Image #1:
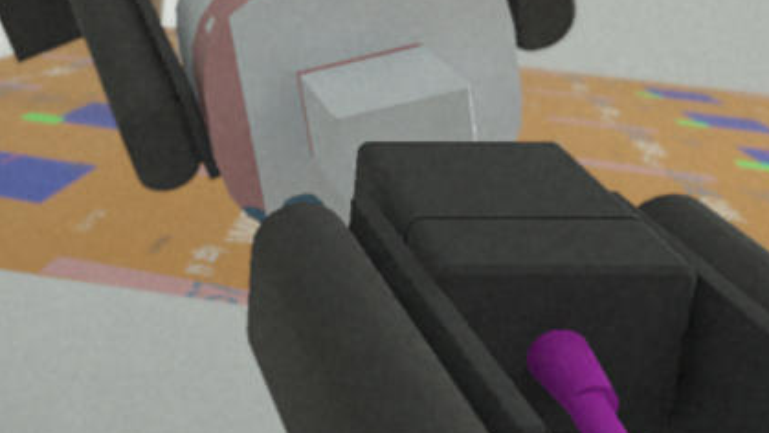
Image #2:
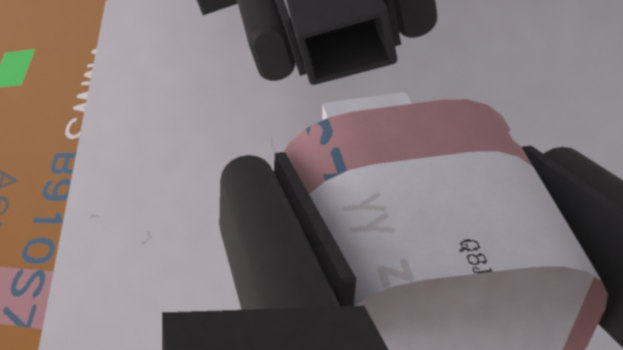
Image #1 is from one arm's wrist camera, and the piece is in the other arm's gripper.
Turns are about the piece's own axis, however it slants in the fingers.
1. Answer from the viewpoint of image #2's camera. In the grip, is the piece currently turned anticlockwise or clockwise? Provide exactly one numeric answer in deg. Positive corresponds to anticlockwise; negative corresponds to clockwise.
8
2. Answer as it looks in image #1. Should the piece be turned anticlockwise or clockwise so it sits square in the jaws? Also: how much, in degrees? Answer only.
Anticlockwise, 8°
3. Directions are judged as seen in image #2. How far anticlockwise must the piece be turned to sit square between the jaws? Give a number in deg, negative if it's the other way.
-8
